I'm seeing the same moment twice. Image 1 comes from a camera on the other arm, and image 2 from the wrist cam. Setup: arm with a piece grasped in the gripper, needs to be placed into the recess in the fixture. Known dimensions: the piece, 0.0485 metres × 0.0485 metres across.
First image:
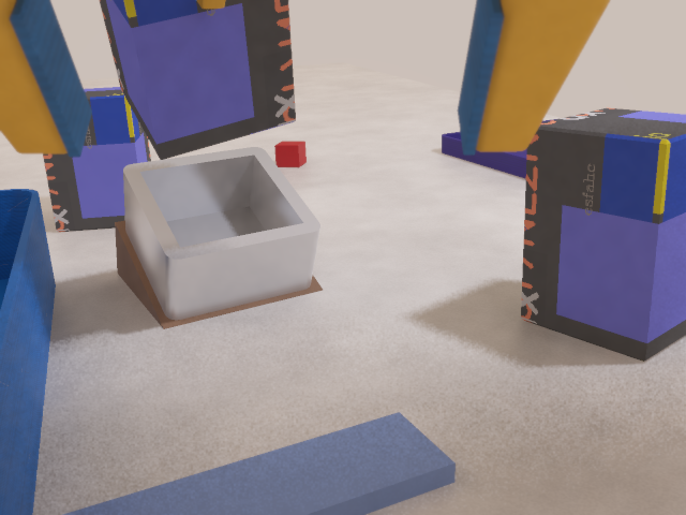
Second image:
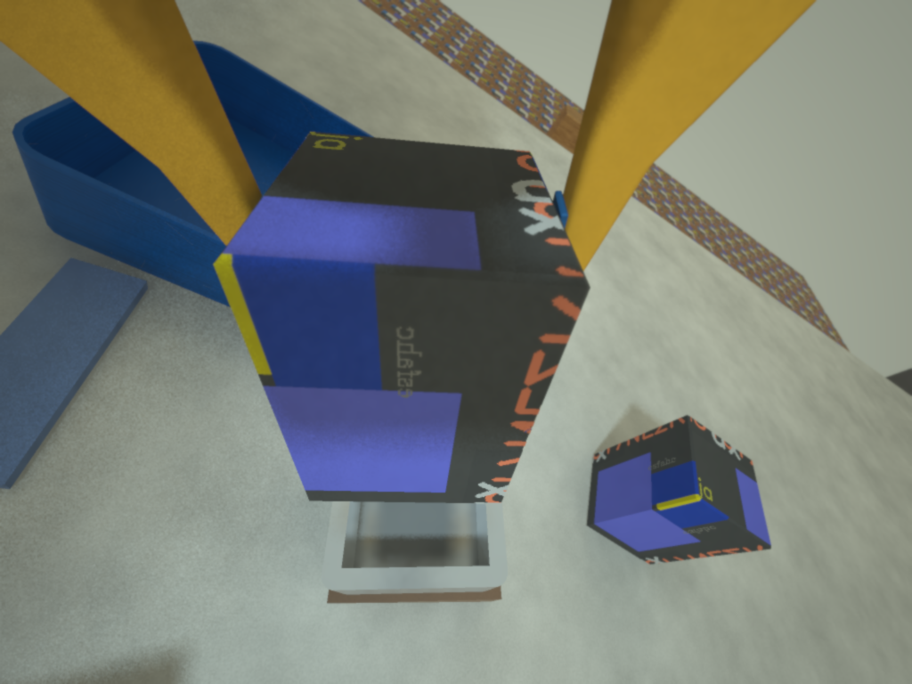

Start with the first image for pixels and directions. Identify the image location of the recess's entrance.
[220, 197]

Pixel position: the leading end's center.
[206, 107]

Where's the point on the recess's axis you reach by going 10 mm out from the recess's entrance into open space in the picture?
[221, 176]

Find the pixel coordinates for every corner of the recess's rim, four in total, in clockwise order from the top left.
[139, 171], [254, 154], [303, 223], [180, 247]

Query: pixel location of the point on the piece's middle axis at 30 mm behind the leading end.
[194, 28]

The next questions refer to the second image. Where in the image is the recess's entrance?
[419, 490]

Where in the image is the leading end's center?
[412, 423]

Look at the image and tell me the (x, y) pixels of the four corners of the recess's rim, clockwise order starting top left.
[359, 426], [481, 428], [489, 565], [341, 568]

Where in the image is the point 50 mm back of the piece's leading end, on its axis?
[415, 290]

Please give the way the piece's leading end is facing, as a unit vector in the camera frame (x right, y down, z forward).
[-0.09, 0.71, 0.70]

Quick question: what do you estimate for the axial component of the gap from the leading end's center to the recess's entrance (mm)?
43.0 mm

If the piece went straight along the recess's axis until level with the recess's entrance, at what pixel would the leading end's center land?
[413, 467]

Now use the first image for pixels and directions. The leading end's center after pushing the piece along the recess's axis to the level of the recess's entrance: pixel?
[202, 204]

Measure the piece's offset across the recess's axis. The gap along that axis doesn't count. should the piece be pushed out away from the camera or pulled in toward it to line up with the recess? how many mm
pushed out away from the camera, 5.5 mm

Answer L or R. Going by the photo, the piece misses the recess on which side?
L

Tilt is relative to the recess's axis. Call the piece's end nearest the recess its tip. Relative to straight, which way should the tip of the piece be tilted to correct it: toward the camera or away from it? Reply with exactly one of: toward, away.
toward

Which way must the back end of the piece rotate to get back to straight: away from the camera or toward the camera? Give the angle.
Away from the camera, 3°

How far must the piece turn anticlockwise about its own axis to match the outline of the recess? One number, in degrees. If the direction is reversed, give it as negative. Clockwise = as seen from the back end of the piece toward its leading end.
1

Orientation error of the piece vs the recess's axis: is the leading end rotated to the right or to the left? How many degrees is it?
right, 10°

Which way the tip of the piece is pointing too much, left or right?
It points too much to the right.

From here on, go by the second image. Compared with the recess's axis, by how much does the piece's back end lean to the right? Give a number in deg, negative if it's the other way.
1
